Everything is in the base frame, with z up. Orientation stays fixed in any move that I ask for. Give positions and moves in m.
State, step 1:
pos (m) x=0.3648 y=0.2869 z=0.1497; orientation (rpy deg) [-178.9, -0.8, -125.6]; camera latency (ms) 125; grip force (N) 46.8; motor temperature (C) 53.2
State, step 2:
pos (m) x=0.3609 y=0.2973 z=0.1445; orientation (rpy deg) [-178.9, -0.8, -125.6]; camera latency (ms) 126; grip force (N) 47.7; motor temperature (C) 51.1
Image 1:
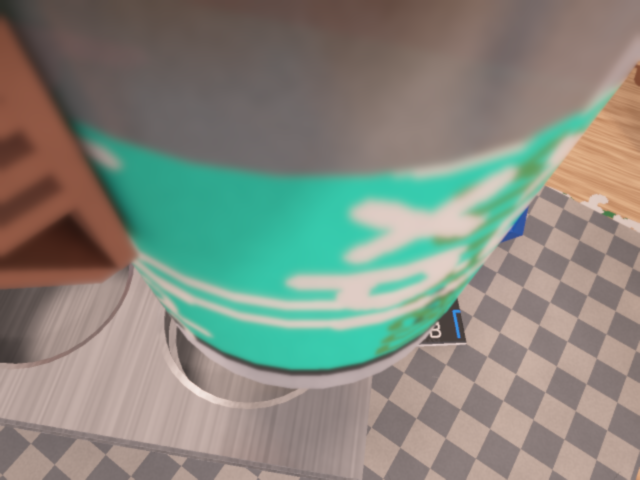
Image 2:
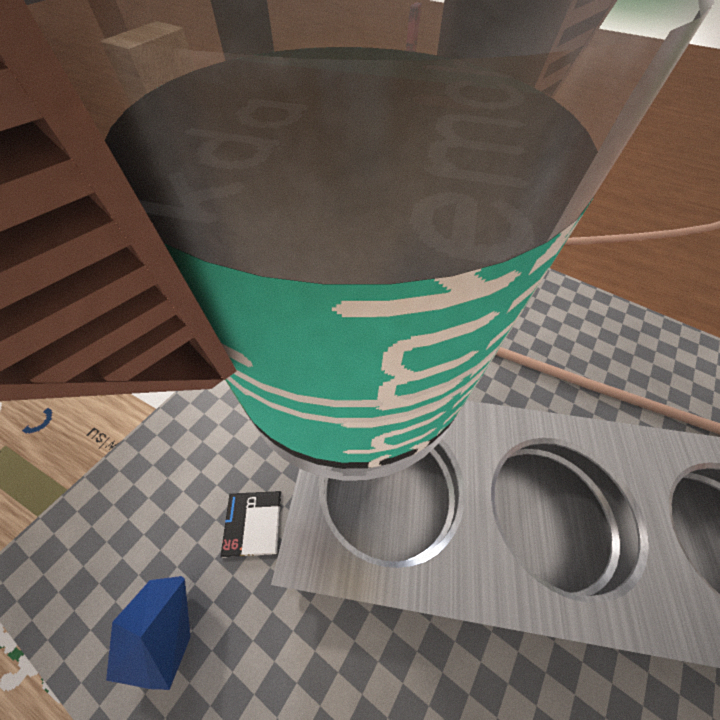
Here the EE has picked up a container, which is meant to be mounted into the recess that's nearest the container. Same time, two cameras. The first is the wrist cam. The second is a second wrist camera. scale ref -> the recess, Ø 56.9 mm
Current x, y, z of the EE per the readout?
x=0.3609 y=0.2973 z=0.1445
